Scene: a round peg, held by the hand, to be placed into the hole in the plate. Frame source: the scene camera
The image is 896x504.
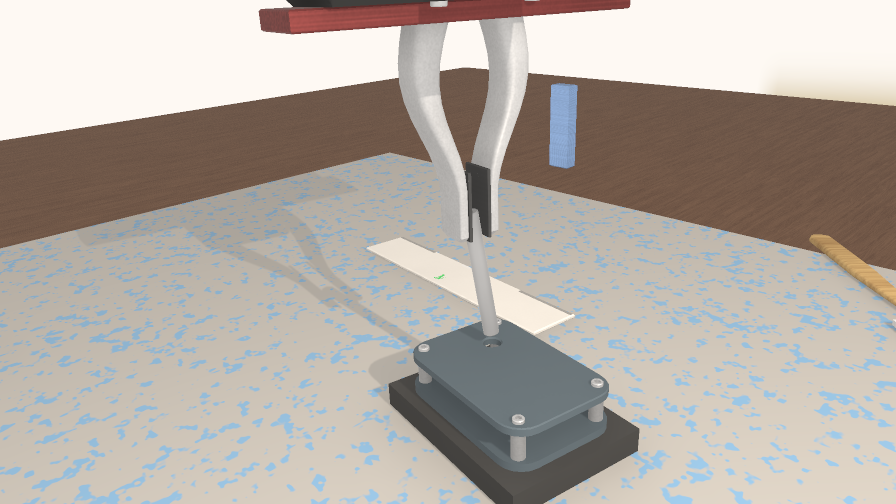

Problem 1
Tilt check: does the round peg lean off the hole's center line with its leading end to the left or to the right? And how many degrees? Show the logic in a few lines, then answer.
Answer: Leading end at (491, 332)
30 mm back along its center line: (478, 261)
If it were straight, that would be at (490, 258)
The difference has a component of 11.8 px to the left
At about 2.8 px/mm, that's 11.8 / 2.8 = 4.2 mm
Its rear end leans asin(4.2 / 30) = 8° that way, so its leading end points to the right
Answer: 8° right
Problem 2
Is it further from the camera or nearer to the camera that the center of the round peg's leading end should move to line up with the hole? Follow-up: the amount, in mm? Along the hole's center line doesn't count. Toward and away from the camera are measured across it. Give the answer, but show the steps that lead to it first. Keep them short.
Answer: Leading end at (491, 332), hole at (492, 341)
Gap along the axis ≈ 5.0 mm
Pushed straight in, it lands at (491, 344)
Its miss has a component of 2.3 px nearer to the camera
Scale that way ≈ 1.32 px/mm
Offset = 2.3 / 1.32 = 1.7 mm
Answer: 1.7 mm further
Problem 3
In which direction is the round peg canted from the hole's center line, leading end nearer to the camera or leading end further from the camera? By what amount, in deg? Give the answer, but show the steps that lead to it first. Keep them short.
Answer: If it were straight, the round peg would be seen about 61° from end-on
It's seen about 58° from end-on
Its rear end leans 61 - 58 = 3° nearer to the camera, so its leading end points further from the camera
Answer: 3° further
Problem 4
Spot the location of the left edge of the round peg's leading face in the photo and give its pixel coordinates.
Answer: (483, 333)
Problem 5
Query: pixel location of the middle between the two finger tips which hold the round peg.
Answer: (470, 234)
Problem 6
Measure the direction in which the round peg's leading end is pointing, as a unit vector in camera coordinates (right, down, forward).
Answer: [0.18, 0.89, 0.42]
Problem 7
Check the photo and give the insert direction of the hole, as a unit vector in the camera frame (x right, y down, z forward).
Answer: [0.03, 0.93, 0.37]
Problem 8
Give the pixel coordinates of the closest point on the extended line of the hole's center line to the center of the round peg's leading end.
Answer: (491, 330)
